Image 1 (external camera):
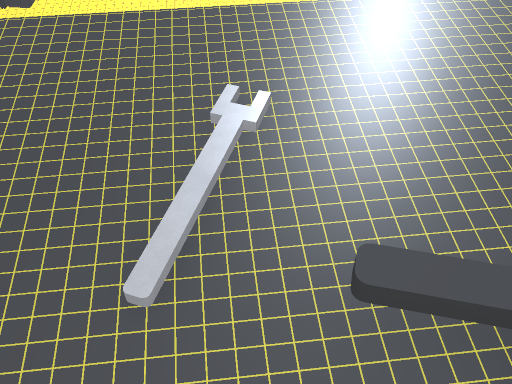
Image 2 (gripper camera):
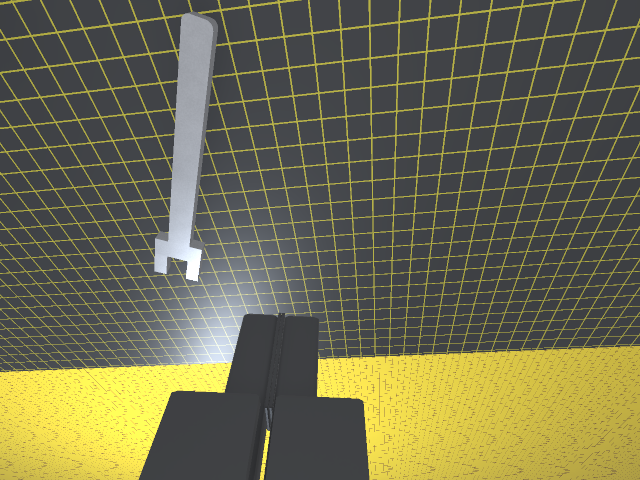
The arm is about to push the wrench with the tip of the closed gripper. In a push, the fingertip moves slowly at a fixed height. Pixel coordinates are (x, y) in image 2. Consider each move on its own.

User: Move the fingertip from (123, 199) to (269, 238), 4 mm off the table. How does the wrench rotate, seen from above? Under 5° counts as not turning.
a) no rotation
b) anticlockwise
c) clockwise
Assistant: b

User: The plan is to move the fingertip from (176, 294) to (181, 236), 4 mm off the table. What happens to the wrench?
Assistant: It slides along with almost no turn.

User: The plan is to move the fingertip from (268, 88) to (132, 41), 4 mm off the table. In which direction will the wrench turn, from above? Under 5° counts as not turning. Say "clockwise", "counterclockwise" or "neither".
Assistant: counterclockwise

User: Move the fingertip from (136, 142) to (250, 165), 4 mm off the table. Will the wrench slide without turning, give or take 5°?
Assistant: No.

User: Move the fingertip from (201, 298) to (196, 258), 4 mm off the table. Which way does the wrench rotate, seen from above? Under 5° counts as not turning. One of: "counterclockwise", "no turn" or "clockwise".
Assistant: no turn
